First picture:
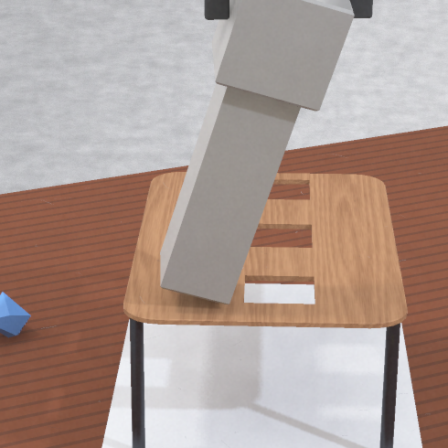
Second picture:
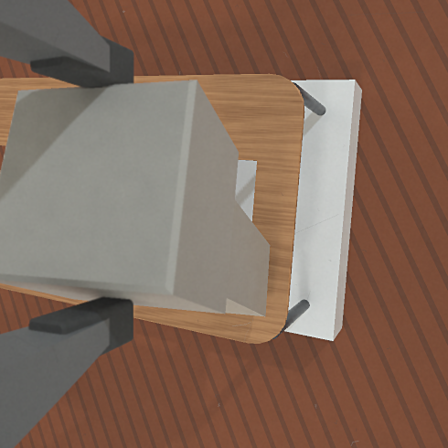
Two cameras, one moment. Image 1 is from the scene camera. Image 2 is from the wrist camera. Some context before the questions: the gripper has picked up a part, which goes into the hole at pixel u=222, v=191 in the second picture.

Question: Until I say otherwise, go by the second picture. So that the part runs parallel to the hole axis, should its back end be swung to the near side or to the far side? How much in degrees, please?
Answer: far side, 10°
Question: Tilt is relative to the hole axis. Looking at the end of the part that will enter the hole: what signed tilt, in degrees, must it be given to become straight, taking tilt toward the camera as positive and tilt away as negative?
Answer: 10°
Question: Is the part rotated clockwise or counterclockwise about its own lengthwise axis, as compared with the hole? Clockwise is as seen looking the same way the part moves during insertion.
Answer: counterclockwise
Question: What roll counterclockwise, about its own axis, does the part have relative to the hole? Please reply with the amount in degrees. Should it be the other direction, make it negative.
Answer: +5
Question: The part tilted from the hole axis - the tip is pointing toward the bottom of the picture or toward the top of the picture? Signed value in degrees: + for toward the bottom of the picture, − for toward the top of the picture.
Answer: +15
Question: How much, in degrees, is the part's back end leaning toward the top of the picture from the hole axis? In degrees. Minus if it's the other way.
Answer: +15
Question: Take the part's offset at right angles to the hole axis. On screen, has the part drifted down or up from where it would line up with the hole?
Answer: Down
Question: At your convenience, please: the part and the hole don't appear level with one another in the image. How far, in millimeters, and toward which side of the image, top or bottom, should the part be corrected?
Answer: Toward the top, 33.3 mm
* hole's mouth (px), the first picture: (279, 289)
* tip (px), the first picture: (193, 280)
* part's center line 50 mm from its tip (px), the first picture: (234, 161)
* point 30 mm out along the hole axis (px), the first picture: (281, 213)
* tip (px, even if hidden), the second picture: (233, 278)
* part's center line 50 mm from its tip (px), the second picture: (196, 253)
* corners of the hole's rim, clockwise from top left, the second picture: (194, 156), (256, 160), (251, 228), (189, 221)
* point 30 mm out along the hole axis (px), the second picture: (190, 191)
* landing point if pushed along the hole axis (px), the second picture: (239, 275)
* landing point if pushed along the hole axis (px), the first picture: (193, 298)
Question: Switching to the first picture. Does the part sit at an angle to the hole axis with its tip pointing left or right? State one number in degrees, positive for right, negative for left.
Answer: -17
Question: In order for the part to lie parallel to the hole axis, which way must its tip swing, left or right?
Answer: right
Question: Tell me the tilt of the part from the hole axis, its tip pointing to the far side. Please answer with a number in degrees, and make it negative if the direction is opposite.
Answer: +6
